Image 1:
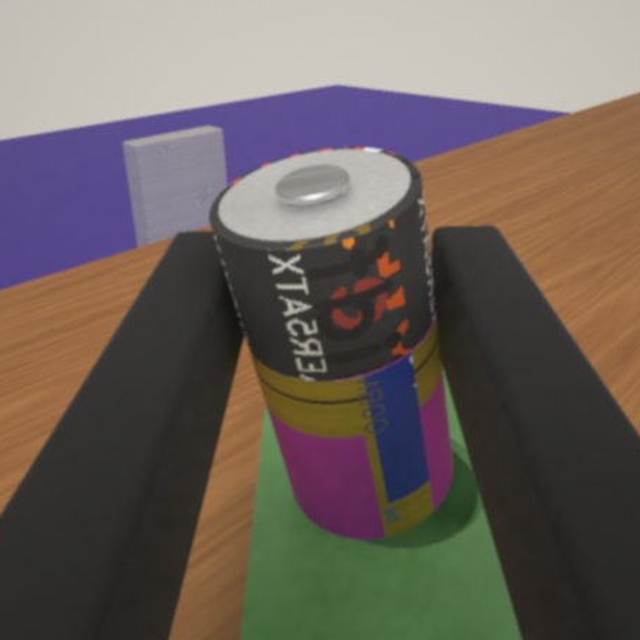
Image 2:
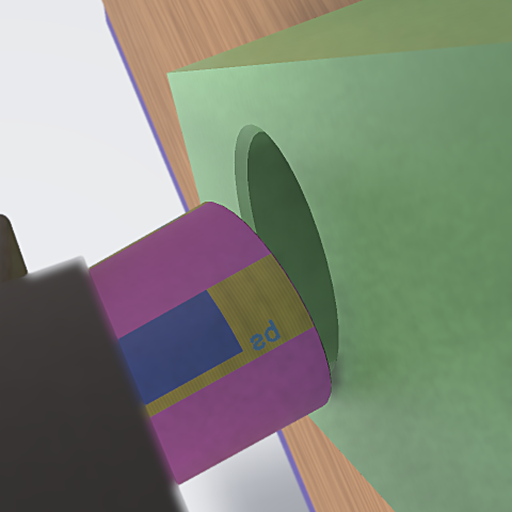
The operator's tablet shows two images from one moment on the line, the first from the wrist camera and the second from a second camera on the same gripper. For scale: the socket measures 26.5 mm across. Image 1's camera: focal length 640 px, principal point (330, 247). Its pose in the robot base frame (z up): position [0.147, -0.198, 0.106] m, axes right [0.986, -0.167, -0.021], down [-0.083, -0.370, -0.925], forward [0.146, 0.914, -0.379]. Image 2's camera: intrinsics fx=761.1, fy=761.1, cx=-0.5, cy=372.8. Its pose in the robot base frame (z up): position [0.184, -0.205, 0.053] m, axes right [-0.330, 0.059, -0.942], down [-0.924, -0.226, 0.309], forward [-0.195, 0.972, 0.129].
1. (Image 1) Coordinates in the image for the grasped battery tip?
(371, 467)
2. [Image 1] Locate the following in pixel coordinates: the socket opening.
(396, 477)
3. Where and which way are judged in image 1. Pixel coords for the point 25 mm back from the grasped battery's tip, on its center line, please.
(346, 348)
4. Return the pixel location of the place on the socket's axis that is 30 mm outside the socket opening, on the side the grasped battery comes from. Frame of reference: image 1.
(400, 317)
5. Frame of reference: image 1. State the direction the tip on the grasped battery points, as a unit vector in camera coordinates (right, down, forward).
[0.17, 0.84, 0.51]
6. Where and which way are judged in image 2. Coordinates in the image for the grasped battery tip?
(260, 303)
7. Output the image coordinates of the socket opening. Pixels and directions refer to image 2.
(281, 252)
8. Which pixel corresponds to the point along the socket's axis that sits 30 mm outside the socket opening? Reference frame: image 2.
(25, 337)
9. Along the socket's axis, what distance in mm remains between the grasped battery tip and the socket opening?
3.8 mm
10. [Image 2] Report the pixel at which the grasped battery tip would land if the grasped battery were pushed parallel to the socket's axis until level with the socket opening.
(294, 292)
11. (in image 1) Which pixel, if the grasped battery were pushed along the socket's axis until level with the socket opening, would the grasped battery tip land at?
(371, 486)
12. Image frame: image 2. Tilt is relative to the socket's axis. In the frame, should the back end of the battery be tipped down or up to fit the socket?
up
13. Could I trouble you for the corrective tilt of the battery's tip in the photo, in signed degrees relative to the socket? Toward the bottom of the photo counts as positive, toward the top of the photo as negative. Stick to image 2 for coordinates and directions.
+11°
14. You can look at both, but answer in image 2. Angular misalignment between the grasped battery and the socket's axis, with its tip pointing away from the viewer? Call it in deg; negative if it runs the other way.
5
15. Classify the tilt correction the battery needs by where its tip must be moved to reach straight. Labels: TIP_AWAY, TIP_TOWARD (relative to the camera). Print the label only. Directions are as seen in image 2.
TIP_TOWARD
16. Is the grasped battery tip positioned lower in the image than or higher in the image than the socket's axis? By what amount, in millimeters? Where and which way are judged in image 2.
4.7 mm lower
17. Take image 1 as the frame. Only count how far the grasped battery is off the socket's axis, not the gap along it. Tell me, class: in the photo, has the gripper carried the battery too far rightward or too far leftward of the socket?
It has carried it too far leftward.
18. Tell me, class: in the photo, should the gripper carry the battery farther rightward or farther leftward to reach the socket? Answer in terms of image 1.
It should carry it farther rightward.
